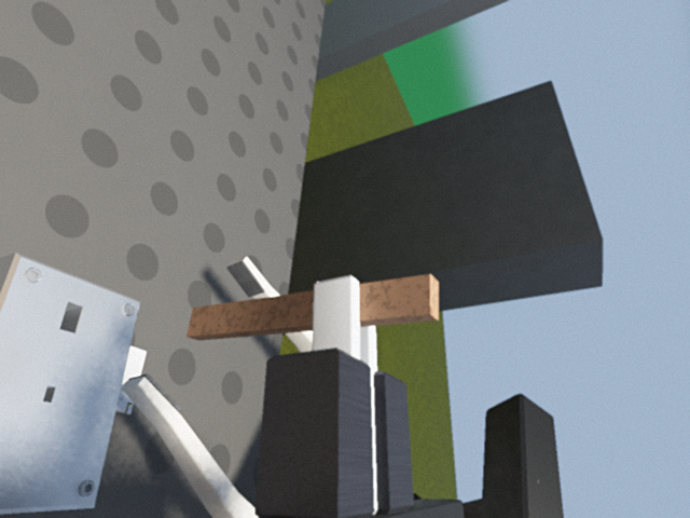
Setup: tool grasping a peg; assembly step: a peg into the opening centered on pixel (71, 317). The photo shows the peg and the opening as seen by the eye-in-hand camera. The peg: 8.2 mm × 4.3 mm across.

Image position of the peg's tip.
[195, 324]
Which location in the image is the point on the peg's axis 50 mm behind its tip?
[350, 306]
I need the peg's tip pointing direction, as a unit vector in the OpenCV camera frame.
[-0.85, 0.15, 0.50]
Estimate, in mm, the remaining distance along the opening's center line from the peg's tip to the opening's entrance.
47.9 mm
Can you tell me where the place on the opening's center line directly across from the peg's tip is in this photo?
[184, 292]
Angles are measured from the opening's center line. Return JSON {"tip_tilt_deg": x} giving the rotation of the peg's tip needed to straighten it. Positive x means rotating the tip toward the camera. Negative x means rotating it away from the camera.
{"tip_tilt_deg": 7}
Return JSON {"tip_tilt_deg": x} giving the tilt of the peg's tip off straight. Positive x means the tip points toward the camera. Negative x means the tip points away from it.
{"tip_tilt_deg": -7}
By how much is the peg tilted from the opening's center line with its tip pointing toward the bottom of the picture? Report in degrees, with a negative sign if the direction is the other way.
-2
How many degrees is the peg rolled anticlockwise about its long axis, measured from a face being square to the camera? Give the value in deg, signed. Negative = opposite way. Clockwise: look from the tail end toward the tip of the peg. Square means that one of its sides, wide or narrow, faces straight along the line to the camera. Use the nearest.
-21
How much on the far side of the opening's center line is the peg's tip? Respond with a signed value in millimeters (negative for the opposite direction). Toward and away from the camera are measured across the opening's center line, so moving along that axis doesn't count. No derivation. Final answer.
1.9
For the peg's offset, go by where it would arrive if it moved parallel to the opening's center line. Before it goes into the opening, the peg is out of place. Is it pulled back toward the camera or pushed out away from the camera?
Pushed out
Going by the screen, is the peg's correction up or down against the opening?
The correction is up on the screen.
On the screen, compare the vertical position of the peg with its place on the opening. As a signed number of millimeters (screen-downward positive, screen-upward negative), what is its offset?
+9.2 mm
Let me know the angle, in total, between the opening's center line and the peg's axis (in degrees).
7°
